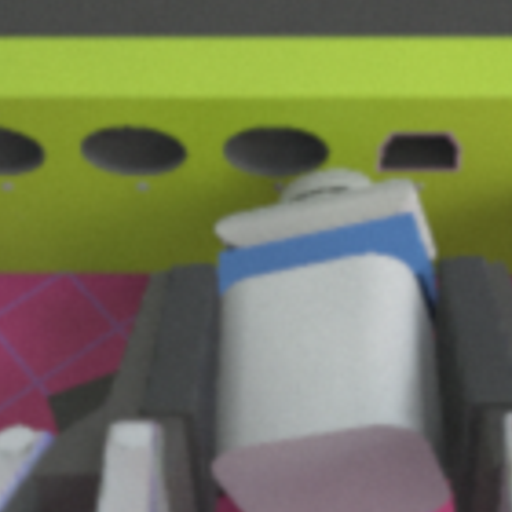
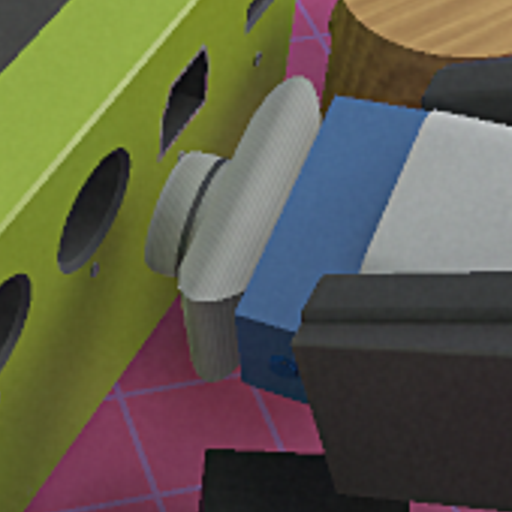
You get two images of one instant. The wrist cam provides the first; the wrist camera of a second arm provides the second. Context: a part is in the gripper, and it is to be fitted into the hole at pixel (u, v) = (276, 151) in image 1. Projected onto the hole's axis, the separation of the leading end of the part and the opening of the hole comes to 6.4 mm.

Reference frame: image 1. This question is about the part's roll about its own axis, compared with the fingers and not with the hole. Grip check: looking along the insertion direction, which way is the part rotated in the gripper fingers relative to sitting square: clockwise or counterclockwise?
Counterclockwise
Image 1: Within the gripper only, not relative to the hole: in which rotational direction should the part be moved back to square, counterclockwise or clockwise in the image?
Clockwise
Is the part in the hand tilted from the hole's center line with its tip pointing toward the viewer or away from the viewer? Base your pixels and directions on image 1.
Away
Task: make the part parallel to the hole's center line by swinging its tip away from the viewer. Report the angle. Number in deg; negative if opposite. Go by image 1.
-4
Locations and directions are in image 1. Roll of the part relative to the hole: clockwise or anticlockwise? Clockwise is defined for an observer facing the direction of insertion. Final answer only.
Anticlockwise
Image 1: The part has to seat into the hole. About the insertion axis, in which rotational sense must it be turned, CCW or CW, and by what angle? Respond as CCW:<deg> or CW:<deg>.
CW:15
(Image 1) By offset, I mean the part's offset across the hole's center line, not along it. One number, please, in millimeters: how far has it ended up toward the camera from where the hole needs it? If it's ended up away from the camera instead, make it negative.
-4 mm
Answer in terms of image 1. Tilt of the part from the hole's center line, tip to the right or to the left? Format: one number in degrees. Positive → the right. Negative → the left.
-2
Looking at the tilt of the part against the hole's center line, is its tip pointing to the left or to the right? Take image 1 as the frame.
Left
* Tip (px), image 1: (326, 192)
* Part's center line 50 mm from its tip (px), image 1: (332, 422)
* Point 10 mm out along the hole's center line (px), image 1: (273, 193)
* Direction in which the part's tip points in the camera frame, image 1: [-0.02, -0.81, 0.59]
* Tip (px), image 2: (170, 210)
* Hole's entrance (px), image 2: (94, 211)
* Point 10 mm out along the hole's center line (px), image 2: (165, 235)
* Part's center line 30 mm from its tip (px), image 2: (390, 266)
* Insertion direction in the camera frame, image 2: [-0.88, -0.38, 0.30]
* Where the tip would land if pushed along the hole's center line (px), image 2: (126, 195)
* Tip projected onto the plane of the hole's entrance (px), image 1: (326, 167)
